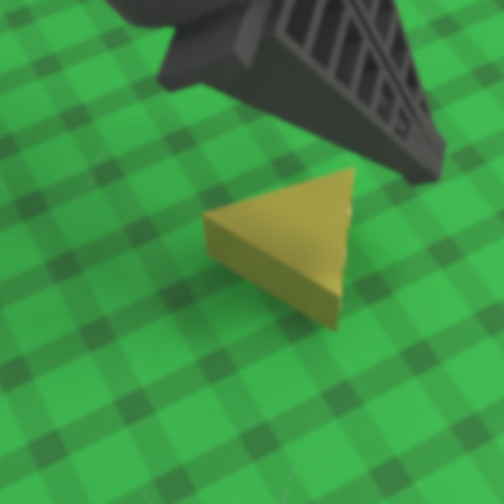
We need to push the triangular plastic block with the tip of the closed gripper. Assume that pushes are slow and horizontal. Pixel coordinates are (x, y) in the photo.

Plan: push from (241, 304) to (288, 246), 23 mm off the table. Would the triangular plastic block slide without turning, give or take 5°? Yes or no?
Yes
